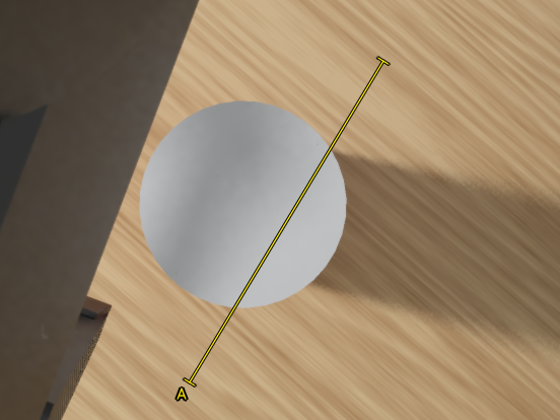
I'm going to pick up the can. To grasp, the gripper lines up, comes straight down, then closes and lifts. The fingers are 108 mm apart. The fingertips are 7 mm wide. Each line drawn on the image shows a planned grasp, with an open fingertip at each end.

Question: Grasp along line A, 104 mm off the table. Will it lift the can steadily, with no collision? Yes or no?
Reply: Yes
